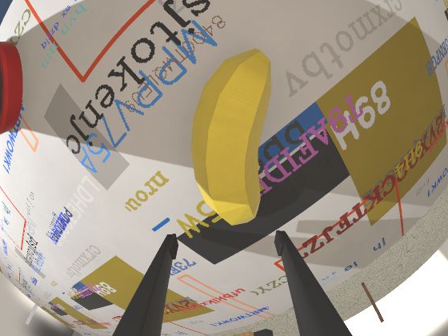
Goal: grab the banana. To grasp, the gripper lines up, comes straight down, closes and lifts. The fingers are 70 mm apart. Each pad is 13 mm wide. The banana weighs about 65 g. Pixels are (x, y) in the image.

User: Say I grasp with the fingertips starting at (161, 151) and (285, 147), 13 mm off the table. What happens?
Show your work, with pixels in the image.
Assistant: Way in: clear.
The fingers overlap it by 18 mm from their tips.
Width at the pads: 36 mm
Once gripped, the pads press on it head-on.
Weight: about 65 g
Center of mass: (232, 150), 4 mm horizontally from the middle of where it's gripped
The pads can hold that.
Answer: It's held firmly, and lifts cleanly.
